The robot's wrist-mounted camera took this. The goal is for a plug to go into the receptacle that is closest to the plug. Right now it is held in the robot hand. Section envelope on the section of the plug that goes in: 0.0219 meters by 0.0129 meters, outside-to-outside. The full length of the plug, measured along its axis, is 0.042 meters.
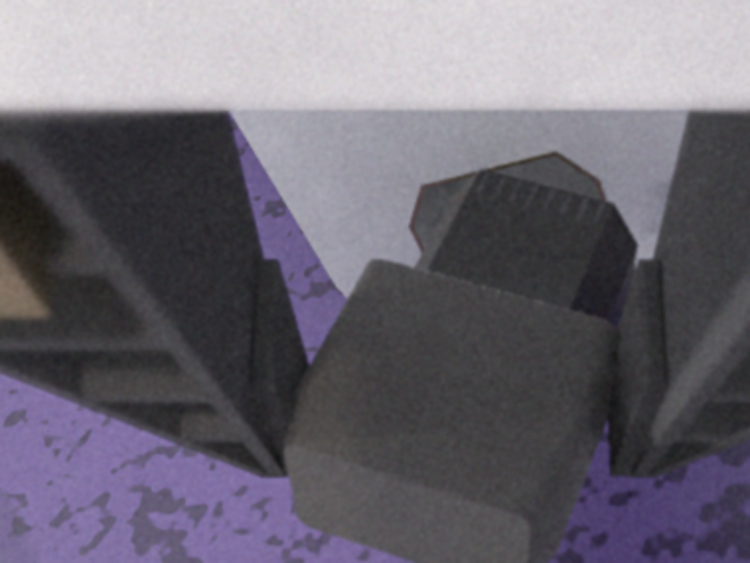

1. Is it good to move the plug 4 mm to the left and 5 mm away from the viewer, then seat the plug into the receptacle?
No. Swing the plug's rear end 20° to the right, pivoting on its tip. Twist it 19° anticlockwise, as seen from its rear end. Then make that move, and guide it straight in.
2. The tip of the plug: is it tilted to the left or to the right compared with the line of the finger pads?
Right
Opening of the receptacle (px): [506, 212]
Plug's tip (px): [544, 226]
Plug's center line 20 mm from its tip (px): [483, 356]
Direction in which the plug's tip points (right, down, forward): [0.35, -0.77, 0.54]
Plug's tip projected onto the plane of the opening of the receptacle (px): [541, 178]
